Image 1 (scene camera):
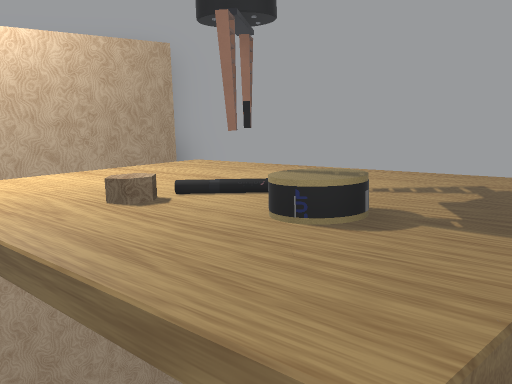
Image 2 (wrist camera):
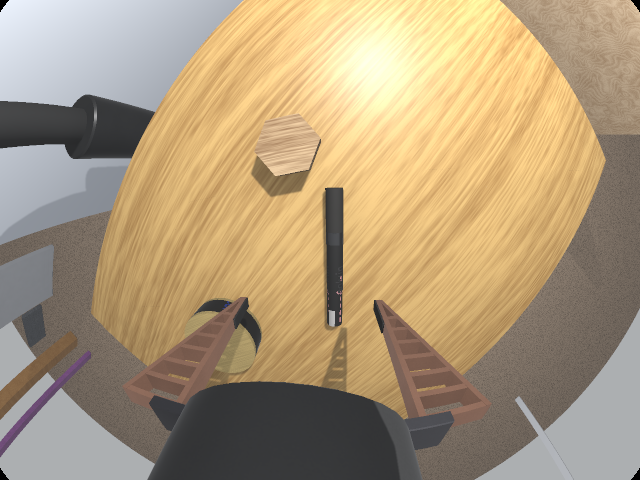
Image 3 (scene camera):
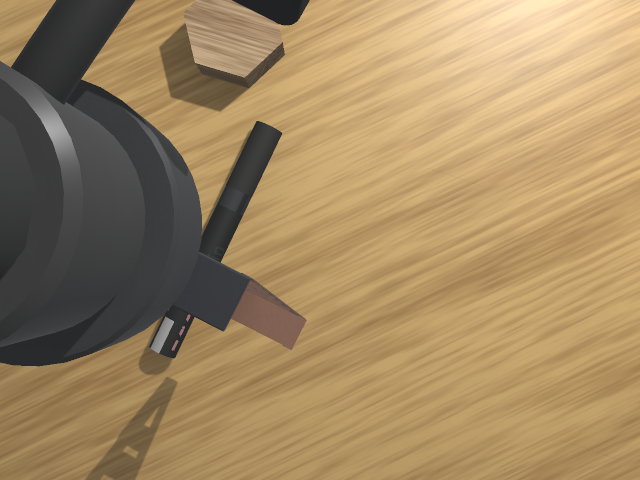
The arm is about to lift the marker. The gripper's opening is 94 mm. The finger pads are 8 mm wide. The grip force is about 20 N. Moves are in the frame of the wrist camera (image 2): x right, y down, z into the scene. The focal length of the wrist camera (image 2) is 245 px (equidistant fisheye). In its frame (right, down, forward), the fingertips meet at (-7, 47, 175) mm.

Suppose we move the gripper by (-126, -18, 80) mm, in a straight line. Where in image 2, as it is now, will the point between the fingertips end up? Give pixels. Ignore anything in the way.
(202, 266)

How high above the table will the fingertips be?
-7 mm

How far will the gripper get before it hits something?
About 137 mm
